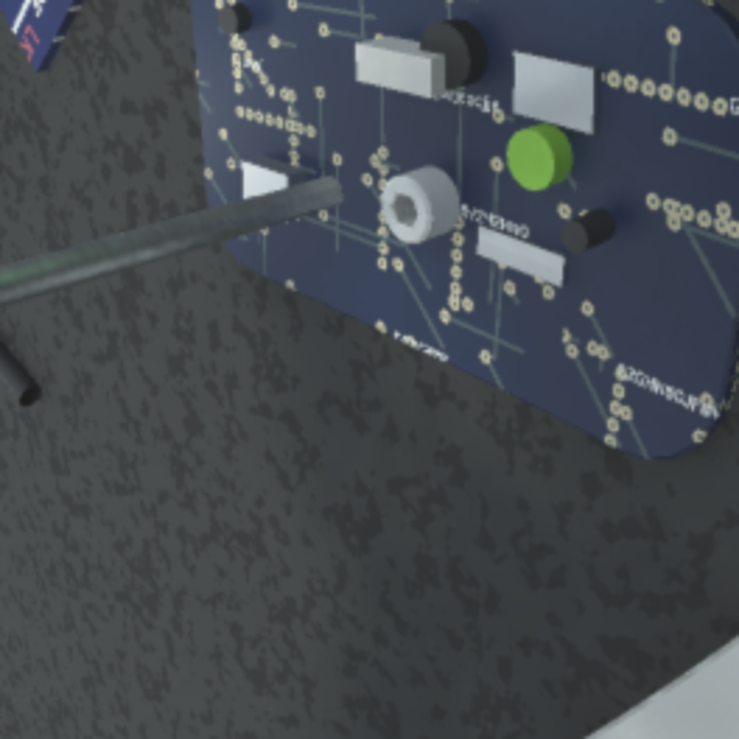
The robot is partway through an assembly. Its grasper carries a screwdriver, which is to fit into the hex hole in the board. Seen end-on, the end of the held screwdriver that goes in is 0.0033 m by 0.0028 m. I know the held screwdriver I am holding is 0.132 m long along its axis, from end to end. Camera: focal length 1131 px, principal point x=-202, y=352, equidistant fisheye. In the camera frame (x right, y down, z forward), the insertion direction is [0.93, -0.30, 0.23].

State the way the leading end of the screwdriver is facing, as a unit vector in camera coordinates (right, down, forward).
[0.93, -0.27, 0.24]

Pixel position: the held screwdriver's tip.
x=333, y=191

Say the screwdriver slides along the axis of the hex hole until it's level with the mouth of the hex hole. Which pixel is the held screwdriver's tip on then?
x=380, y=175

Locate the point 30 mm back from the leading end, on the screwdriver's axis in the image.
x=81, y=264

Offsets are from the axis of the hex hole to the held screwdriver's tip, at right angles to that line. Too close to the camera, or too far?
Too far.

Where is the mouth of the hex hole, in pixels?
x=403, y=210

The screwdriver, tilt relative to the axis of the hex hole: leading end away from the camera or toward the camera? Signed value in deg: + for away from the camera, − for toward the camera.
+1

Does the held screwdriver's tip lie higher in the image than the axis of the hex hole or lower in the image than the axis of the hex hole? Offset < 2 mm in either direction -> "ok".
Higher

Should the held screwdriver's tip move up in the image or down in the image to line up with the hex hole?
Down

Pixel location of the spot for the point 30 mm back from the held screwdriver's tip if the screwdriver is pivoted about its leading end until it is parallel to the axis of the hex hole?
x=82, y=273
